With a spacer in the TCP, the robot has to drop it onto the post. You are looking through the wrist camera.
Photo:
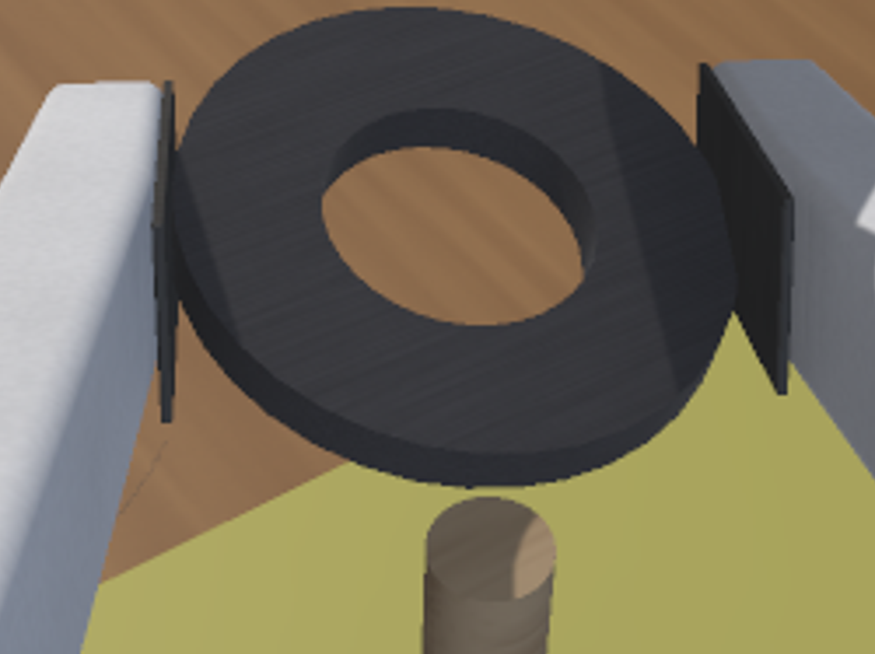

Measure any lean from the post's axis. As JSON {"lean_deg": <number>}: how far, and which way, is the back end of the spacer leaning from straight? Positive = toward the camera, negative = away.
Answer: {"lean_deg": 4.4}
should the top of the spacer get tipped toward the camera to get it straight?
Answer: no
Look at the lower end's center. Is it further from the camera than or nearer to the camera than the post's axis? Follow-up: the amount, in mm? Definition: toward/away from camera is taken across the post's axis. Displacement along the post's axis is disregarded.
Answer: further, 14.6 mm
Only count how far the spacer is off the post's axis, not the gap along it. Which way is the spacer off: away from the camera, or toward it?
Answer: away
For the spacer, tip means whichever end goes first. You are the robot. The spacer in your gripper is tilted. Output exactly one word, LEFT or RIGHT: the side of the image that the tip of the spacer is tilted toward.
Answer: LEFT
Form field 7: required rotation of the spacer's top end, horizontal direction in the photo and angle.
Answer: Left, 9.9°
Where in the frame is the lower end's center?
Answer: (447, 251)
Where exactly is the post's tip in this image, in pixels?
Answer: (490, 548)
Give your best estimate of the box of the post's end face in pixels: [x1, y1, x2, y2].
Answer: [425, 496, 555, 602]
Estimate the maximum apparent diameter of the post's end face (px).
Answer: 131 px
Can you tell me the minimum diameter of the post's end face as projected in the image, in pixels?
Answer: 105 px
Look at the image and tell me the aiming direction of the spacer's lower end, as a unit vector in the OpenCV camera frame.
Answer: [-0.19, 0.68, 0.71]
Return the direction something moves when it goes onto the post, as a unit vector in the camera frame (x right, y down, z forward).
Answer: [-0.02, 0.75, 0.66]
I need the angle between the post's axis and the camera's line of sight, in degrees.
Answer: 37.5°
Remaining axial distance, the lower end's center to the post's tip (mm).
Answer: 17.4 mm
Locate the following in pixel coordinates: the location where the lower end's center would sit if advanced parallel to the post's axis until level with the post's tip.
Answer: (441, 400)
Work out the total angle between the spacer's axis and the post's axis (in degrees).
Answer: 10.8°
